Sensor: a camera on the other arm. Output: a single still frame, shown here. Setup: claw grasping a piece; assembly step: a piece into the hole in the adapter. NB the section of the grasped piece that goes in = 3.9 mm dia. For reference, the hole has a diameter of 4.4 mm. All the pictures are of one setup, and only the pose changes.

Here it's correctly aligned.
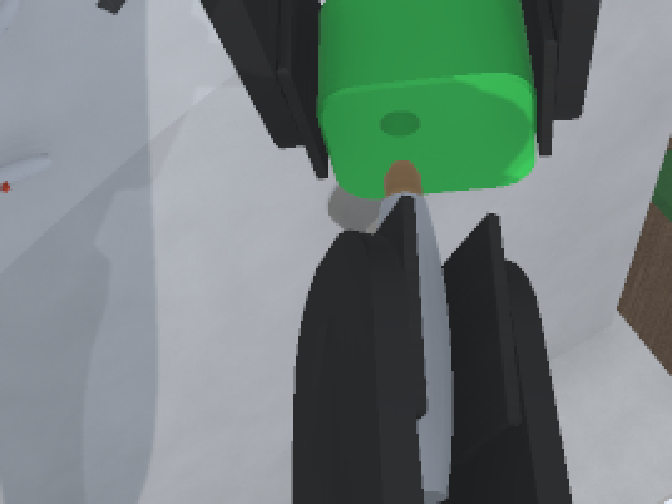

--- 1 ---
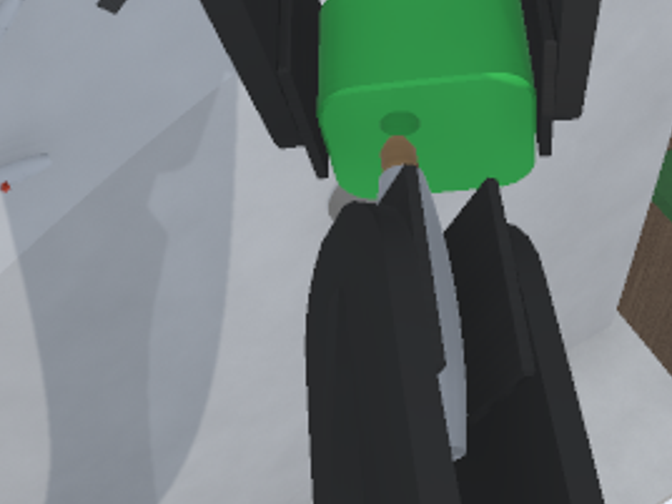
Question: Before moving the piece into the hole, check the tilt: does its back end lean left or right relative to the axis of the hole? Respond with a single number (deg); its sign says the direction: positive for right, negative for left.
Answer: 4.0
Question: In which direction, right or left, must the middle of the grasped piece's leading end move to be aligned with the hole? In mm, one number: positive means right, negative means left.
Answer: 0.4
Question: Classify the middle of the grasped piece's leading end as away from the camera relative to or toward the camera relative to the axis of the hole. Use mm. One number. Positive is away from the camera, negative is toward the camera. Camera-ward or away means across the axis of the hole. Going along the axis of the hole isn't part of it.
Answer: 1.0
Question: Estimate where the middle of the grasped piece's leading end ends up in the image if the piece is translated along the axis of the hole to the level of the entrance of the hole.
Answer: (396, 129)
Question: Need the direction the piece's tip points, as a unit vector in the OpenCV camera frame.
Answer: [-0.15, -0.93, 0.35]

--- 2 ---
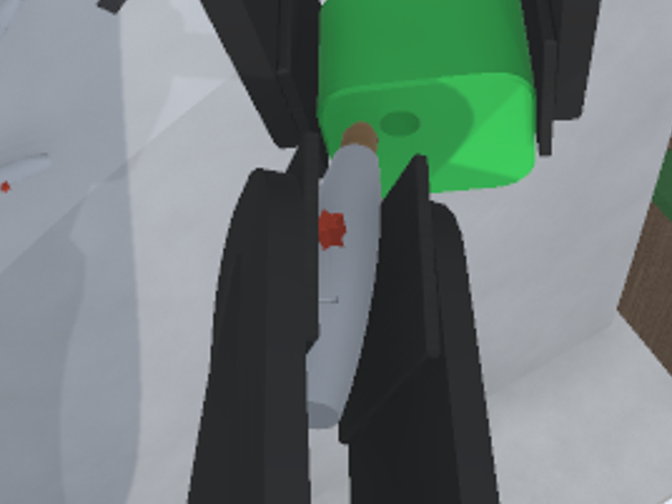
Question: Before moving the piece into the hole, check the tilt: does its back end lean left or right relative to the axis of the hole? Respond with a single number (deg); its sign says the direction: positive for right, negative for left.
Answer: -7.7
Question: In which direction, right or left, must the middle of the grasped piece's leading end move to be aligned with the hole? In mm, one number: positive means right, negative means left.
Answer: 4.1
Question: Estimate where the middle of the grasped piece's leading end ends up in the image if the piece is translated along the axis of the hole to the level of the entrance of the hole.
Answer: (362, 126)
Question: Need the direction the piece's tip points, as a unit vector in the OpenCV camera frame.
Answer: [0.05, -0.86, 0.50]

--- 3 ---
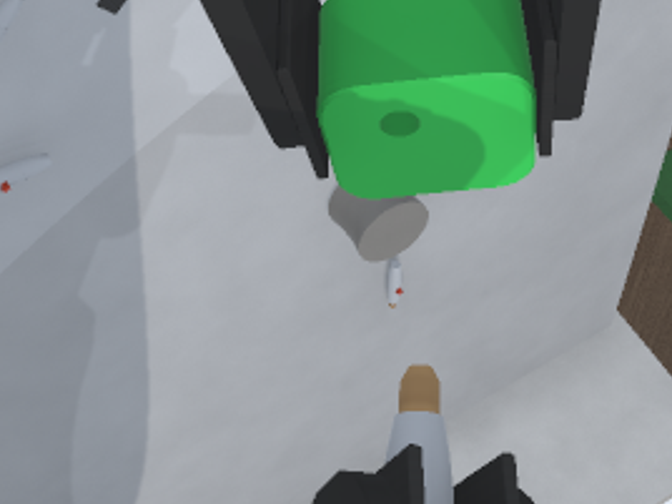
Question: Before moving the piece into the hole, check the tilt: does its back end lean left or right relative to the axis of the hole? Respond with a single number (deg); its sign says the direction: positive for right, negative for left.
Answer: -4.9
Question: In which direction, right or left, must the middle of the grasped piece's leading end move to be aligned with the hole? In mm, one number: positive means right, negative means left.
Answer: -0.7
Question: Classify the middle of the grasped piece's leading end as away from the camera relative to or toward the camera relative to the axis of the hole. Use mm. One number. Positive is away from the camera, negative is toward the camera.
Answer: 2.1
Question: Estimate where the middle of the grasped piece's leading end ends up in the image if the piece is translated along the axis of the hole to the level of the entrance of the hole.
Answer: (407, 135)
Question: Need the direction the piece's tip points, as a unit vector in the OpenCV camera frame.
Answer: [0.01, -0.96, 0.28]

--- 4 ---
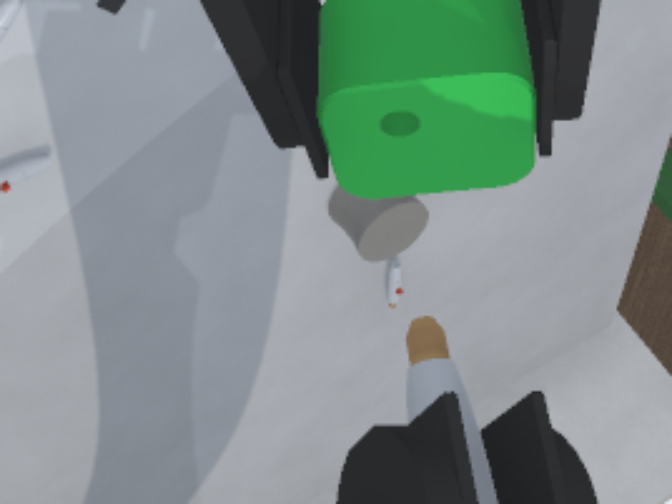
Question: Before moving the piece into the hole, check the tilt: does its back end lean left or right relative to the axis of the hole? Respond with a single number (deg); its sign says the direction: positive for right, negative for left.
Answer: 6.3
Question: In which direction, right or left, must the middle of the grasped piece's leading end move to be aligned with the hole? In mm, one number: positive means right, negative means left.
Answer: -1.2
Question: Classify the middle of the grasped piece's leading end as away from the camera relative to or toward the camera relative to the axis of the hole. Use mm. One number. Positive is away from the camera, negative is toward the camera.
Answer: 1.9
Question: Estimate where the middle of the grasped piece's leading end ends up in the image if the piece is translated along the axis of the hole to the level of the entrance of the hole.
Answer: (411, 134)
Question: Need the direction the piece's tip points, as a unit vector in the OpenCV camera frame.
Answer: [-0.18, -0.94, 0.30]

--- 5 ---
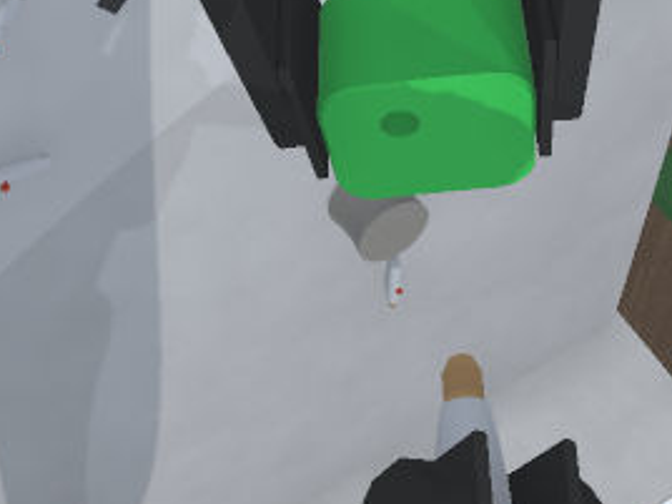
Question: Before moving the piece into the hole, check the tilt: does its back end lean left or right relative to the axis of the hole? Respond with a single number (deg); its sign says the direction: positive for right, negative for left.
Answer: 0.0
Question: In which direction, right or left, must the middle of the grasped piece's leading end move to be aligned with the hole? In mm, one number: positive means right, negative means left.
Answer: -4.6
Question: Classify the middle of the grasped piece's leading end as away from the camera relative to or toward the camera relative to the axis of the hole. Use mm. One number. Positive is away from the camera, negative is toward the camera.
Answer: 2.2
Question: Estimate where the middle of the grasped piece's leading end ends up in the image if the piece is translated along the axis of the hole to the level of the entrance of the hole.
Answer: (442, 133)
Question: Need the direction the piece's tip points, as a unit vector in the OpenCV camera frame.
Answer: [-0.08, -0.93, 0.36]

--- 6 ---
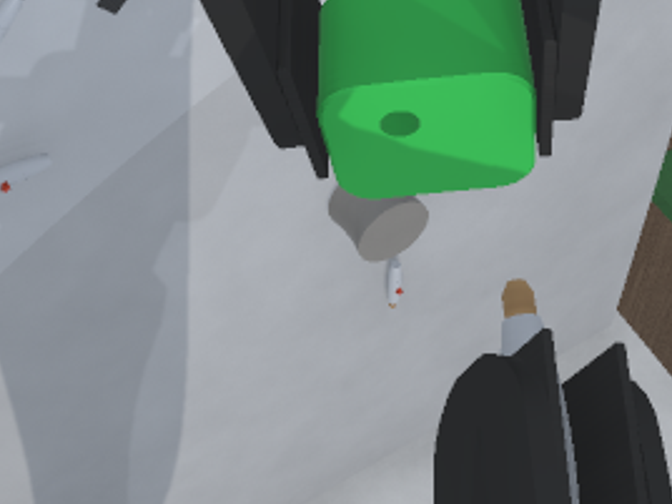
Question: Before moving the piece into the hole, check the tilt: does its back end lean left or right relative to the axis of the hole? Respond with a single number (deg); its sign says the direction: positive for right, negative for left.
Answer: 2.4
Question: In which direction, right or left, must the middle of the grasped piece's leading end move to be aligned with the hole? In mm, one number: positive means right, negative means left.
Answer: -11.5
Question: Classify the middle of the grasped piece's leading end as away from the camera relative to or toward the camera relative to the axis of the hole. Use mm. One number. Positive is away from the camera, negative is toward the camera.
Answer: 18.9
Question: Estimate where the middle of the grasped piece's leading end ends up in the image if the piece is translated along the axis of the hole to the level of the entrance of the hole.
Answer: (507, 210)
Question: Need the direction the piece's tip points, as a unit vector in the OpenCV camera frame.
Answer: [-0.12, -0.96, 0.25]

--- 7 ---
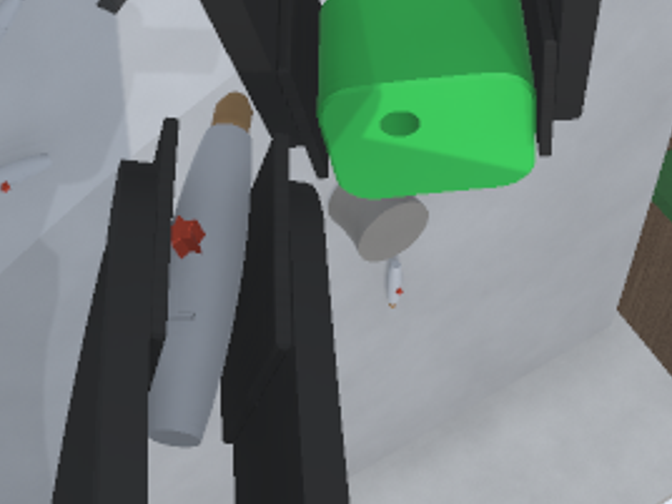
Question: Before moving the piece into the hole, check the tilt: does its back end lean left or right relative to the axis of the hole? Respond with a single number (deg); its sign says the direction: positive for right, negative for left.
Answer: -6.4
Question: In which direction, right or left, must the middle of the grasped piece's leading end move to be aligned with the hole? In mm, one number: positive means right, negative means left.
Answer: 17.0
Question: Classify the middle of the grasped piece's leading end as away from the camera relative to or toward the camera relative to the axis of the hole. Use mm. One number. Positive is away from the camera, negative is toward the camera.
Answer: -6.1
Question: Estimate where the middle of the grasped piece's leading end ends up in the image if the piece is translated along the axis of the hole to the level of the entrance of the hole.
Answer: (237, 86)
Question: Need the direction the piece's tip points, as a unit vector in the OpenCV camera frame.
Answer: [0.04, -0.94, 0.33]
